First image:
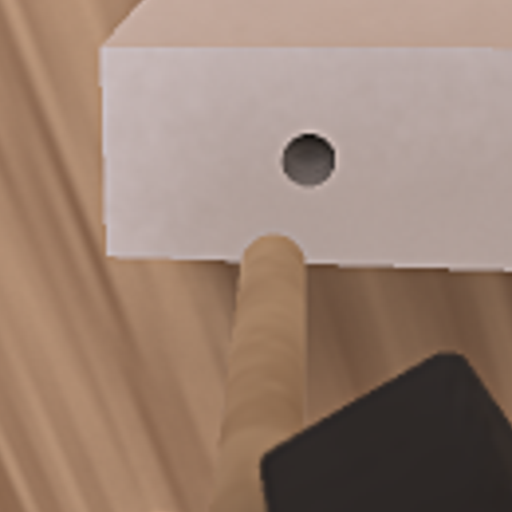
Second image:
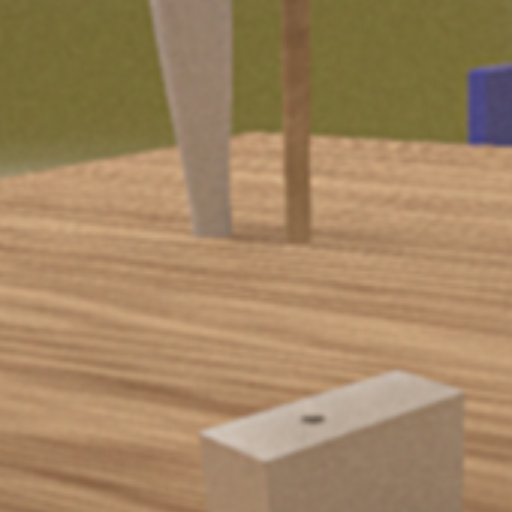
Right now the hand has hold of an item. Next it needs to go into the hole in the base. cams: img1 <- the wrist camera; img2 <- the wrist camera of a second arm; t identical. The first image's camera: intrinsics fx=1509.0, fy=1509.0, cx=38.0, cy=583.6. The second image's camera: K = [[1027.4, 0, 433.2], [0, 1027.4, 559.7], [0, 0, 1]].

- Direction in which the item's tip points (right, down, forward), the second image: [-0.04, 0.92, 0.39]
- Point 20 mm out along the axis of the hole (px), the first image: (284, 237)
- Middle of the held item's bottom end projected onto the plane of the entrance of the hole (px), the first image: (313, 138)
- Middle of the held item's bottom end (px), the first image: (273, 264)
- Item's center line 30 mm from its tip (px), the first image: (261, 442)
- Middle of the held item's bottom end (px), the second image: (298, 242)
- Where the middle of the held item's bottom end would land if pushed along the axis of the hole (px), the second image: (307, 416)
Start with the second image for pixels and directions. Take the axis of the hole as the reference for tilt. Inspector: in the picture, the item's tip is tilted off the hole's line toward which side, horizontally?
Left
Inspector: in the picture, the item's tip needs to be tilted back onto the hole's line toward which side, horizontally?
Right
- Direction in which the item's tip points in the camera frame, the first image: [0.15, -0.49, 0.86]
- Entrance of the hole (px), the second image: (312, 419)
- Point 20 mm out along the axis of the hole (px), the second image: (307, 310)
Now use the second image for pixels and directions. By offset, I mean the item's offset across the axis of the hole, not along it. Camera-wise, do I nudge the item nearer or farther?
nearer
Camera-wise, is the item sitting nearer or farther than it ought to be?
farther
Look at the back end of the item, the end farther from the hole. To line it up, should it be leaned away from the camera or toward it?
Toward it
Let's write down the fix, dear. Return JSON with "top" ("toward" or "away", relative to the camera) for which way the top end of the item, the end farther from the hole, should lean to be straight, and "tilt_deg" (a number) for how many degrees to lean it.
{"top": "toward", "tilt_deg": 5}
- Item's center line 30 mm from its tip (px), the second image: (295, 45)
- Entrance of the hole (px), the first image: (308, 160)
